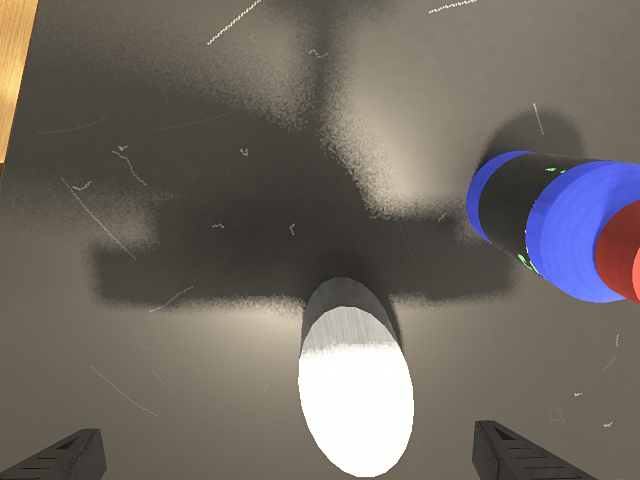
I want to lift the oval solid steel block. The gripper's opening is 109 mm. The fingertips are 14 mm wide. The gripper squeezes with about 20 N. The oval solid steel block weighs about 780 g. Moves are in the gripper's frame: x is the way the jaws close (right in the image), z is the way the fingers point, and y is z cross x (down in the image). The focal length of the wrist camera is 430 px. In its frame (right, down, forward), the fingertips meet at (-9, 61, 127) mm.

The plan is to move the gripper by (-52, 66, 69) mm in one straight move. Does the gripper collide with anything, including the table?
Yes
